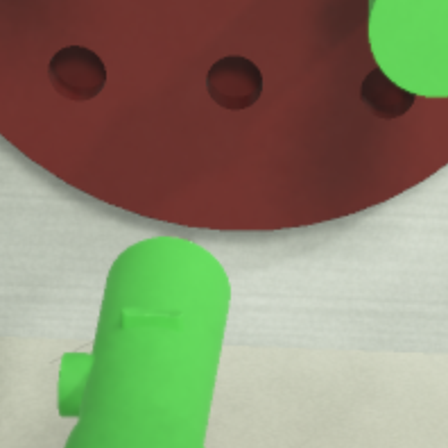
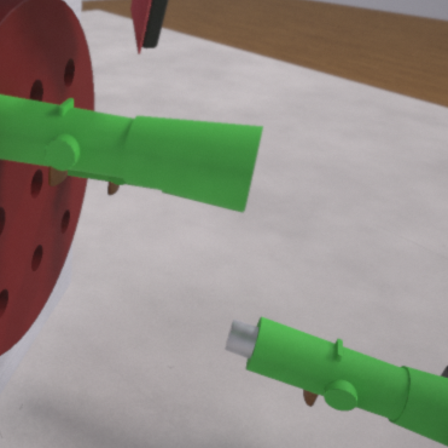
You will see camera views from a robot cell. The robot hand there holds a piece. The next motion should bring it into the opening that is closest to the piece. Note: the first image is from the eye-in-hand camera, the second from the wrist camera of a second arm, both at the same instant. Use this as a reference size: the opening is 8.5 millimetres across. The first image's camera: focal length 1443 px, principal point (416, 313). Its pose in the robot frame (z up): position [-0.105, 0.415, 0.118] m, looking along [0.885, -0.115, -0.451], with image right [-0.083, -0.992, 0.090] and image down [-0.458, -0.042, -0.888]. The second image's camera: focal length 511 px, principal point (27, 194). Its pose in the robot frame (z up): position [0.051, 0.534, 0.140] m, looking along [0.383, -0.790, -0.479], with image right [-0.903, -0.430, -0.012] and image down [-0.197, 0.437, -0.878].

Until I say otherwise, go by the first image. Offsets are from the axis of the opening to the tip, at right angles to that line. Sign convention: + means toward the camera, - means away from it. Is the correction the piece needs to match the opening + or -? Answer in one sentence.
The correction is +.
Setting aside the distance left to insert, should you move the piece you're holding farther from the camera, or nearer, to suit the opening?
Nearer
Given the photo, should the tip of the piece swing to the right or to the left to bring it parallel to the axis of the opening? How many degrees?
Left, 1°
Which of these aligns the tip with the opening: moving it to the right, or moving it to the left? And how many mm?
Right, 5.0 mm
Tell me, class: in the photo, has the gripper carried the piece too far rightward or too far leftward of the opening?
It has carried it too far leftward.
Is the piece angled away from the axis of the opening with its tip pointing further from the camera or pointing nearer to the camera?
Nearer
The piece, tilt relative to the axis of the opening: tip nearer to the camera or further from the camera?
Nearer
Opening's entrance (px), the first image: (234, 83)
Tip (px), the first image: (173, 265)
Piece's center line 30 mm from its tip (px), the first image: (144, 414)
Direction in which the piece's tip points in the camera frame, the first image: [-0.05, -0.51, 0.86]
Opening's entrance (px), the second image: (37, 257)
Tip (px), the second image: (229, 334)
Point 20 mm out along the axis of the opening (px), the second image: (100, 274)
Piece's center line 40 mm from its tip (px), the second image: (411, 398)
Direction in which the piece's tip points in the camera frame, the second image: [-0.89, -0.26, 0.37]
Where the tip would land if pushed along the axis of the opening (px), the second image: (29, 277)
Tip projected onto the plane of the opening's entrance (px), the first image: (198, 103)
